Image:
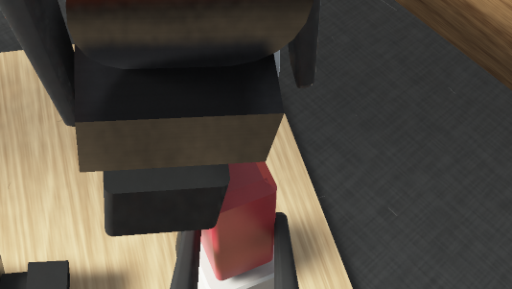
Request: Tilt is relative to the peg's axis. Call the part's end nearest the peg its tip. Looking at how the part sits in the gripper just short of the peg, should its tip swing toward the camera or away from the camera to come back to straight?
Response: Its tip should swing 7° toward the camera.
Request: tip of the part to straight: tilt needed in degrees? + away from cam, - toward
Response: -7°
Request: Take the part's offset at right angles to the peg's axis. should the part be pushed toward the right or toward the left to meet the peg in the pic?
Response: toward the right
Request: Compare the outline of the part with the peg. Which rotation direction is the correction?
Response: Counterclockwise
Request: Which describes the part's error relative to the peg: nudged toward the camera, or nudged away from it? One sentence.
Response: It's nudged toward the camera.
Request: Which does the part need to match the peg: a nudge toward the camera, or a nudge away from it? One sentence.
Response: It needs a nudge away from the camera.
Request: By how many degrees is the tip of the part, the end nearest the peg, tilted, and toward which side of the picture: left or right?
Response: 8° to the left
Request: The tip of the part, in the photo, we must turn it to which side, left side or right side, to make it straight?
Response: right
